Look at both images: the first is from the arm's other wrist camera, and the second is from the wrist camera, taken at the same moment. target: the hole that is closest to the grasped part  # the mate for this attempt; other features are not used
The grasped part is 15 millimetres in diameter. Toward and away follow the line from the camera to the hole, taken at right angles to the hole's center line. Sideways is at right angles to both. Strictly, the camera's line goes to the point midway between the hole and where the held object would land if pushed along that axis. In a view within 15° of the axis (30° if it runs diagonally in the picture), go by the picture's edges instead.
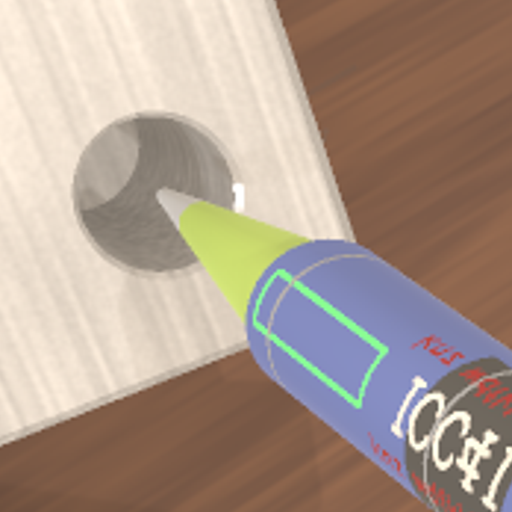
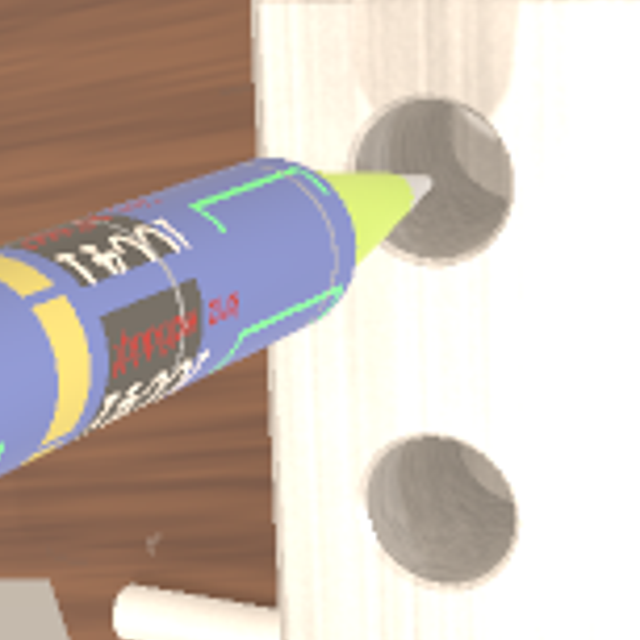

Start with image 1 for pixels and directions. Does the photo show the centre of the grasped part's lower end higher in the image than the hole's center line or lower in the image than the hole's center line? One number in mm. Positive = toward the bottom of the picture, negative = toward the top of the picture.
-0.3

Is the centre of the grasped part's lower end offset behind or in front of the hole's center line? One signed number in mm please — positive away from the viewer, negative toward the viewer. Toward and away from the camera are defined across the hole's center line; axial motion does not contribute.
0.1

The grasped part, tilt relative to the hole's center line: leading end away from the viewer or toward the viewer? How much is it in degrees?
3° toward

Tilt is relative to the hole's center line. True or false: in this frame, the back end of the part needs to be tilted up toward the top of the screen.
True

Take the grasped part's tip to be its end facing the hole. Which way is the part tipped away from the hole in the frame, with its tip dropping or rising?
rising
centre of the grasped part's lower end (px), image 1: [164, 195]
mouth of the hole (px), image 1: [160, 196]
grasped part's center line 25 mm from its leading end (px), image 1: [275, 280]
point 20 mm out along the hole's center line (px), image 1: [246, 248]
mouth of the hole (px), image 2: [428, 181]
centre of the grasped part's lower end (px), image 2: [424, 183]
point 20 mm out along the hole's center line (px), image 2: [344, 231]
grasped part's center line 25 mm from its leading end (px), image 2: [320, 225]
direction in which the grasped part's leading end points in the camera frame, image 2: [0.55, -0.25, 0.80]
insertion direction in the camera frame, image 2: [0.56, -0.32, 0.77]
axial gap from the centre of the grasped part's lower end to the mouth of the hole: 0.2 mm
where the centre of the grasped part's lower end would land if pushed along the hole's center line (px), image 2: [425, 182]
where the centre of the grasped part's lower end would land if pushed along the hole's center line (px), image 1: [163, 194]
